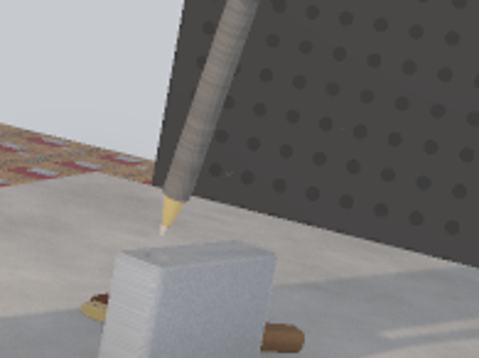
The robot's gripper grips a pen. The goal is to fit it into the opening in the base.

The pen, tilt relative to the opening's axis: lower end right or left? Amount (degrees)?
left, 7.9°
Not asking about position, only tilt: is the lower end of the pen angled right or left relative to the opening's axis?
left
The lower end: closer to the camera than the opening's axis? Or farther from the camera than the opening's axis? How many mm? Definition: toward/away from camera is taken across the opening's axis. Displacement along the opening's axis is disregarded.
Hard to tell from this view: probably between 7 mm closer and 9 mm farther. I'd look again from closer, or from another side.
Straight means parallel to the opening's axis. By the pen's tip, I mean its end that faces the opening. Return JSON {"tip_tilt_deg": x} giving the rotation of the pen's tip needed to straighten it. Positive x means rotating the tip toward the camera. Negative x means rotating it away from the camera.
{"tip_tilt_deg": 15.0}
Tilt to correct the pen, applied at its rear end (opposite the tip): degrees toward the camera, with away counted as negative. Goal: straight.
-15.0°
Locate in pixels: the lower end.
(162, 235)
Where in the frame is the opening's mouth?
(158, 256)
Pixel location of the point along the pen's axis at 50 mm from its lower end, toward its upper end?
(207, 105)
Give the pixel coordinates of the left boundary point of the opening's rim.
(143, 254)
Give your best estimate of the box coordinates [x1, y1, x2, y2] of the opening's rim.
[143, 252, 173, 261]
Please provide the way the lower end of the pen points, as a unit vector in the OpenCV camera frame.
[-0.31, 0.89, 0.34]
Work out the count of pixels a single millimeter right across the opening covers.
2.9
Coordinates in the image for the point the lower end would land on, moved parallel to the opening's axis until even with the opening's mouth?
(158, 257)
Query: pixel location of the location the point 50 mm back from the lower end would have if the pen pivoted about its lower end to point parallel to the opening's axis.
(188, 91)
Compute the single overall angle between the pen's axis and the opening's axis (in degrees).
16.9°
